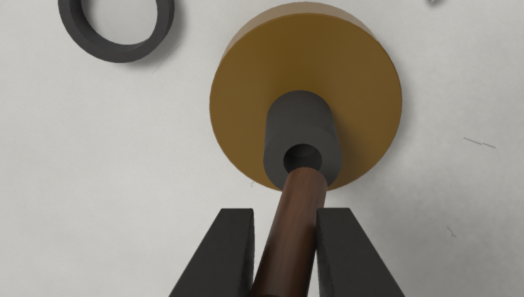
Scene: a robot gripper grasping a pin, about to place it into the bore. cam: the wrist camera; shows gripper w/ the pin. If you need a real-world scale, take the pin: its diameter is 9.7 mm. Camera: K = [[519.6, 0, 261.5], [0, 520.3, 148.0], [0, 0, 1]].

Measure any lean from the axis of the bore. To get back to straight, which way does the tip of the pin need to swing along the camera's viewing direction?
Away from the camera
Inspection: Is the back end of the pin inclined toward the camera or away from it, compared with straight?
The back end is inclined 2° away from the camera.
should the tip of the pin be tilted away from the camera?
yes
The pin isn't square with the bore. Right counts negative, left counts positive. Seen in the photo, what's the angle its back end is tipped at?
10°
